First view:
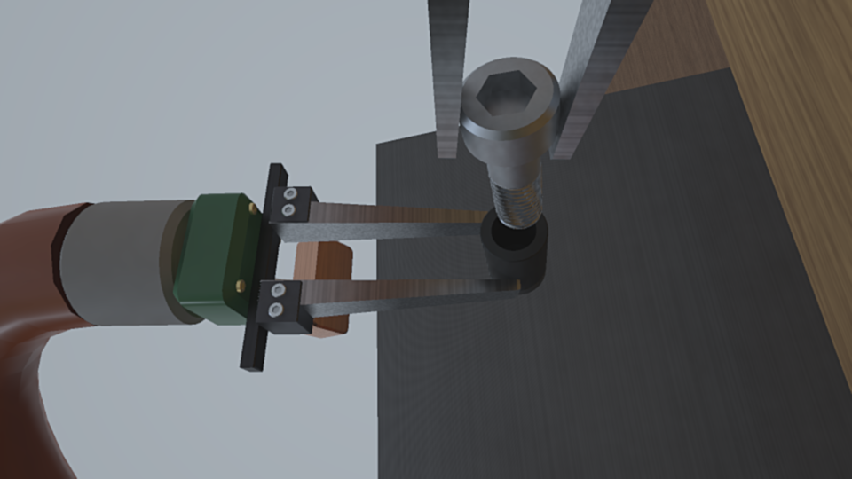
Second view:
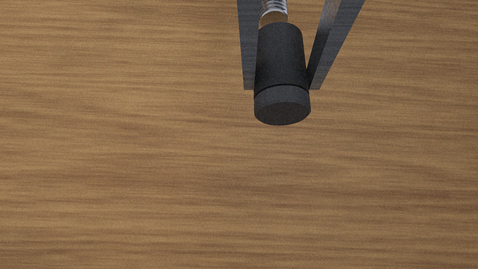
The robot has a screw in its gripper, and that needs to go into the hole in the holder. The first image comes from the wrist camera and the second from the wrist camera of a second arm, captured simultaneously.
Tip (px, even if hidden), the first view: (519, 209)
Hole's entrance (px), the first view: (513, 230)
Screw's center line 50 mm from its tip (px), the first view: (509, 121)
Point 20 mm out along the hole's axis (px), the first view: (511, 205)
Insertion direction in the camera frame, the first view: [0.20, 0.40, 0.90]
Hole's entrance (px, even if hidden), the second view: (277, 40)
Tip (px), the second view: (273, 21)
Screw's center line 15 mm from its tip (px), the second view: (272, 0)
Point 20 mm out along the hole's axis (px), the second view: (275, 11)
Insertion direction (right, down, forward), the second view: [0.00, 0.92, -0.39]
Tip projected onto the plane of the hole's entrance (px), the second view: (275, 43)
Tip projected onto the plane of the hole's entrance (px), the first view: (520, 228)
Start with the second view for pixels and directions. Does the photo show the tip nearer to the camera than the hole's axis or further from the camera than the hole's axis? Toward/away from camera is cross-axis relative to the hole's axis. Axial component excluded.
Further
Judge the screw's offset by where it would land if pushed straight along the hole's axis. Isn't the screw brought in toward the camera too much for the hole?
No
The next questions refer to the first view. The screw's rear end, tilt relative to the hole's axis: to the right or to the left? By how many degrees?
Left, 1 degree
